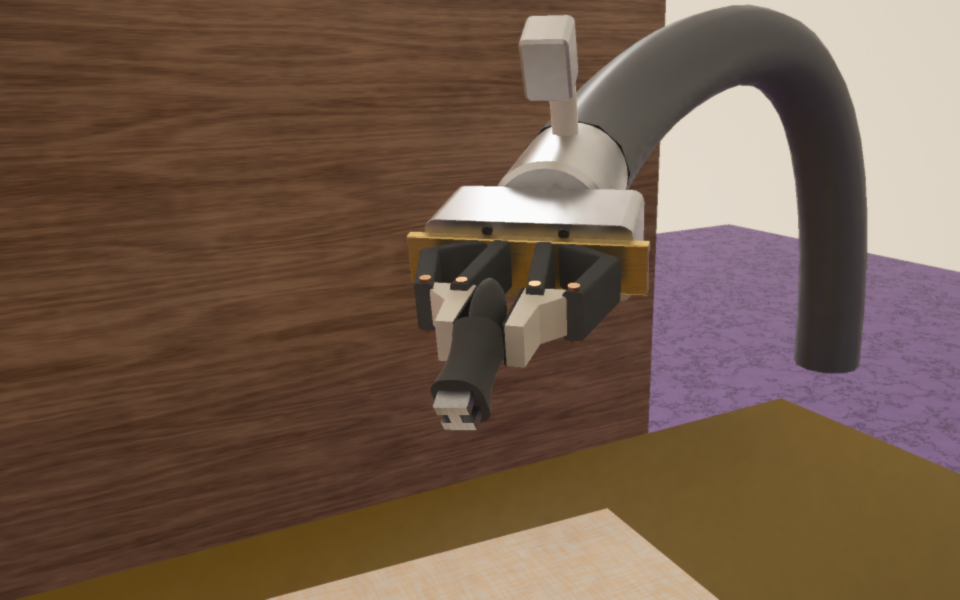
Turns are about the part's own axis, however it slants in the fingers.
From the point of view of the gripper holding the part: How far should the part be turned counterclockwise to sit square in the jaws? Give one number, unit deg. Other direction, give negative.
8
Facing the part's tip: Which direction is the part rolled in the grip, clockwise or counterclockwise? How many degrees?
8° counterclockwise
